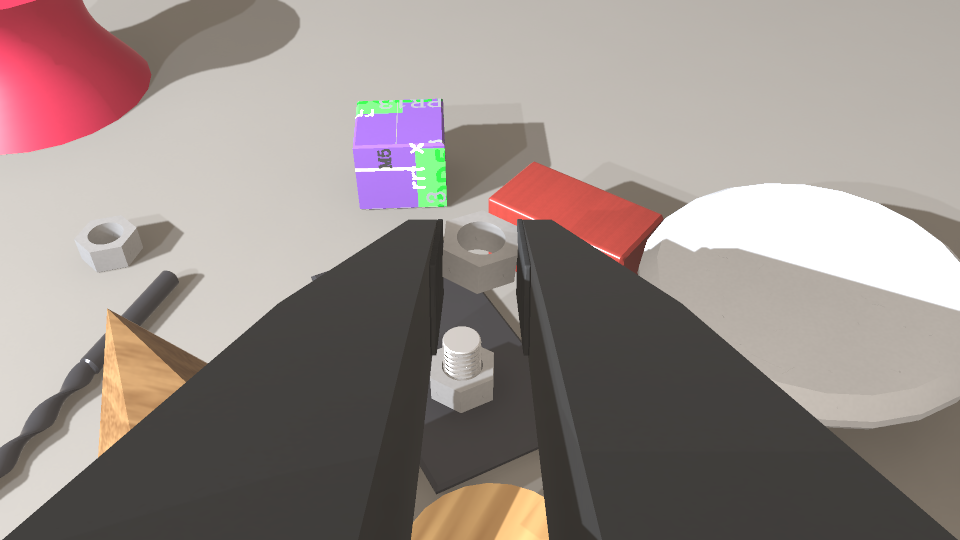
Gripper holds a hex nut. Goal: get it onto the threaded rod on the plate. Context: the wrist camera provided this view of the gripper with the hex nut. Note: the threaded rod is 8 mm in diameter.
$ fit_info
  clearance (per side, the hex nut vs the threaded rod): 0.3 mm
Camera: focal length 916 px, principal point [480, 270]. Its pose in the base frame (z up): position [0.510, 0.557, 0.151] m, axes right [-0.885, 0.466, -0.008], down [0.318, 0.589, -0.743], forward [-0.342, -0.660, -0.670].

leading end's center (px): [478, 265]
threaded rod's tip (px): [461, 339]
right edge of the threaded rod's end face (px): [480, 338]
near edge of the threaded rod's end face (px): [461, 353]
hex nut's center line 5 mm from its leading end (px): [480, 245]
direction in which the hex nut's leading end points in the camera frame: [-0.07, 0.71, 0.70]
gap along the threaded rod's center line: 24.2 mm
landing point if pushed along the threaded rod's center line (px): [479, 357]

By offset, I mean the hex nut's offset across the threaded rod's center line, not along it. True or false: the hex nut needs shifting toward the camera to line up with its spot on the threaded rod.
False

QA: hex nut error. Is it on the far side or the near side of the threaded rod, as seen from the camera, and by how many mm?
Near side, 5.1 mm

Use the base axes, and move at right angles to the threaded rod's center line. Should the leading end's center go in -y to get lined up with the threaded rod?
yes

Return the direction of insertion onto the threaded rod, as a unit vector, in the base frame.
[0.00, 0.00, -1.00]

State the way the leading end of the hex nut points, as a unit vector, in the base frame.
[0.05, -0.07, -1.00]

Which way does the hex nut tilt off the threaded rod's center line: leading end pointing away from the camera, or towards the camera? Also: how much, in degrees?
2° away

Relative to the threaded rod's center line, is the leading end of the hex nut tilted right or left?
left

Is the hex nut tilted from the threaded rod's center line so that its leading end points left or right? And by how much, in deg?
4° left

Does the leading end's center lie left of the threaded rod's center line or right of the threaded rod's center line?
right

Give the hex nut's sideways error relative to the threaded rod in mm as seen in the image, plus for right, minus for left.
+3.6 mm
